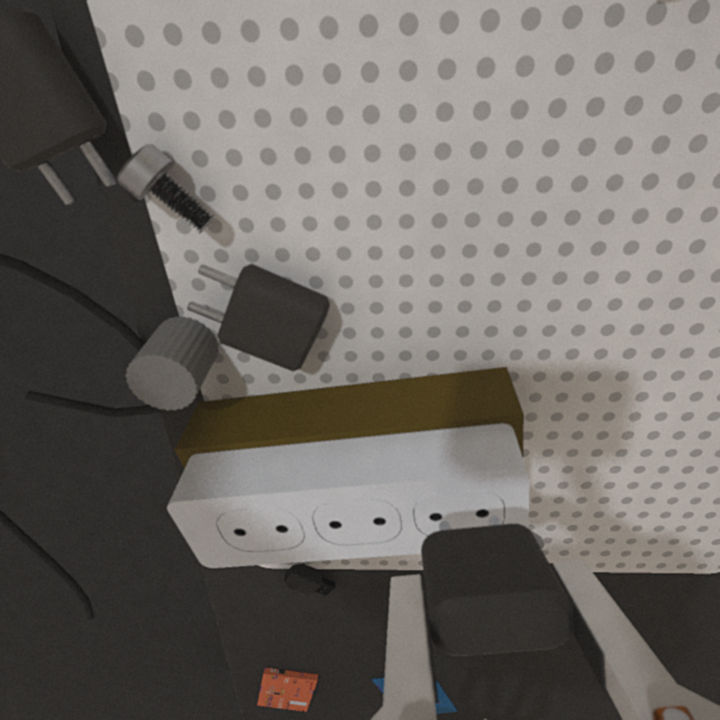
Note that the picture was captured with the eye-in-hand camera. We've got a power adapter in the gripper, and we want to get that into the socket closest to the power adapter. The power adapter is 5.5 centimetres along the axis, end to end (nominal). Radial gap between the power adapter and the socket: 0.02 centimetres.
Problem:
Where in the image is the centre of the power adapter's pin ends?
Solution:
x=469, y=523
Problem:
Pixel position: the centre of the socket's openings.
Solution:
x=458, y=515
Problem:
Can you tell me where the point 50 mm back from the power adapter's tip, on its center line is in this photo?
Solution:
x=499, y=617
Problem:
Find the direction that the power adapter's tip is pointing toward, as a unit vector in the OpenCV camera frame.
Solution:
[0.04, -0.16, 0.99]
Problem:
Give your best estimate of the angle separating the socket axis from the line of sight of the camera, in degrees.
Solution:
53°
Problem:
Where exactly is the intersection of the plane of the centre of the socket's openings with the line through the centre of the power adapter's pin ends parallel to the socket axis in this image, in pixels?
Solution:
x=465, y=499
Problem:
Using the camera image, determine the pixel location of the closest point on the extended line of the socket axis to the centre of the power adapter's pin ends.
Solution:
x=462, y=538
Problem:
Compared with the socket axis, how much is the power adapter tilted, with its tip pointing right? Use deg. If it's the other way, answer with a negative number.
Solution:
-4
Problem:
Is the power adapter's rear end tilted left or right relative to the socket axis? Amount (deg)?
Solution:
Right, 4°
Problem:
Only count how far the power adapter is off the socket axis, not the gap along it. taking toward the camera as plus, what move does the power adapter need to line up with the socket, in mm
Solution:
-9.2 mm
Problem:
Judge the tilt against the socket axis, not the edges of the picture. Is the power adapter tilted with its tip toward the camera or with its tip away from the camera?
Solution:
It's tilted 24° with its tip away from the camera.
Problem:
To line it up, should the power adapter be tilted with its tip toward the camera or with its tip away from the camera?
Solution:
Tilt it 24° with its tip toward the camera.
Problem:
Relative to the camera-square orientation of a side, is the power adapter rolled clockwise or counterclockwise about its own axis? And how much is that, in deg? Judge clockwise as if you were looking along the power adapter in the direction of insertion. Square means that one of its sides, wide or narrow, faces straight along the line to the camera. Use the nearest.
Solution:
Clockwise, 11°
